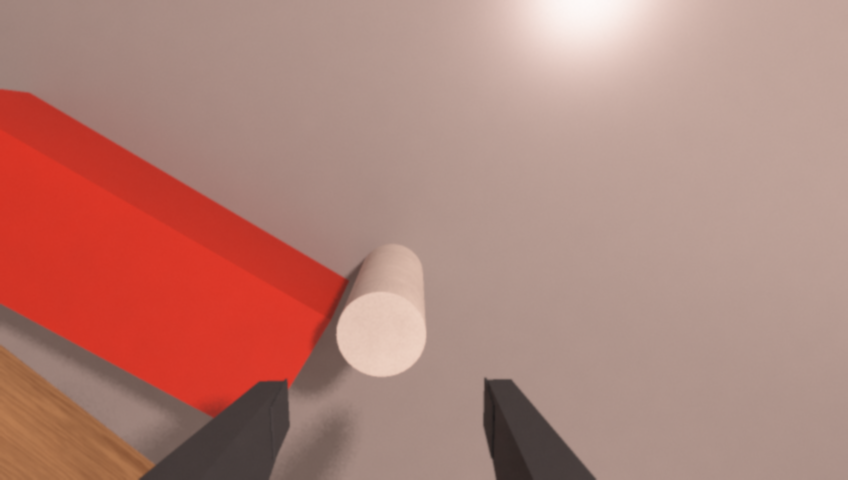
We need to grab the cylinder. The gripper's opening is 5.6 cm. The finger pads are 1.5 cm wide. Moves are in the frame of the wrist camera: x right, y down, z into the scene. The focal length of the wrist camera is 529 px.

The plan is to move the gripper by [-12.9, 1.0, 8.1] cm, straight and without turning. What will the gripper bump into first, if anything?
The plastic block
